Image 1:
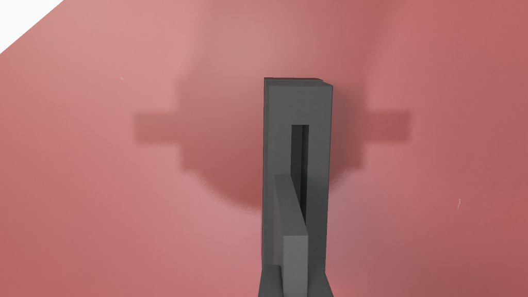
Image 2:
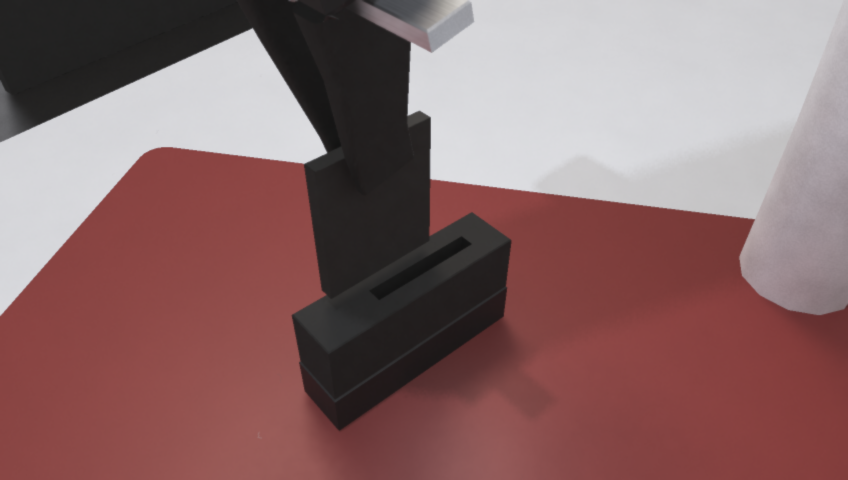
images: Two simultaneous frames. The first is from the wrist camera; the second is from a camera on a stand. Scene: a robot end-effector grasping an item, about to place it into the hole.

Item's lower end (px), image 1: [281, 236]
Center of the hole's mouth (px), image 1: [298, 187]
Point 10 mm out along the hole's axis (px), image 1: [301, 195]
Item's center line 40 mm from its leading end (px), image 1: [289, 288]
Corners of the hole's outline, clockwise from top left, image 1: [291, 124], [309, 124], [305, 247], [288, 247]
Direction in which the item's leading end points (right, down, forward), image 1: [-0.02, -0.20, 0.98]
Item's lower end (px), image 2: [377, 264]
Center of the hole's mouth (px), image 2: [422, 266]
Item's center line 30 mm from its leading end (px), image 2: [374, 207]
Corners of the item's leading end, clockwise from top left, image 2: [321, 290], [419, 233], [429, 241], [331, 299]
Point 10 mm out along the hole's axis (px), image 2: [422, 248]
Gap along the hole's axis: 7.3 mm
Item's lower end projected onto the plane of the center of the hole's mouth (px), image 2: [378, 277]
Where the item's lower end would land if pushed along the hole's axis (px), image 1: [280, 229]

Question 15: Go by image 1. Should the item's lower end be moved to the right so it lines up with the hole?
Yes

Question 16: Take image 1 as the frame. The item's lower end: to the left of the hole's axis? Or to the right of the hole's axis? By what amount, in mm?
Left, 10.7 mm

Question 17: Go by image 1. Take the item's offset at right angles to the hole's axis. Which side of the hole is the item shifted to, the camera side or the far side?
The far side, 15.9 mm.

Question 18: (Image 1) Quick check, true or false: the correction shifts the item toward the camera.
True

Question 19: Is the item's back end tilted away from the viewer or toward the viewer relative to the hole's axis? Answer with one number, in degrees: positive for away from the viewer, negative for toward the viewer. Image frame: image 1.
0

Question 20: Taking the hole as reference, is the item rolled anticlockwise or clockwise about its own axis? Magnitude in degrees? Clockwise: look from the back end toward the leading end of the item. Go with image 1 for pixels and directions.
Anticlockwise, 1 degree
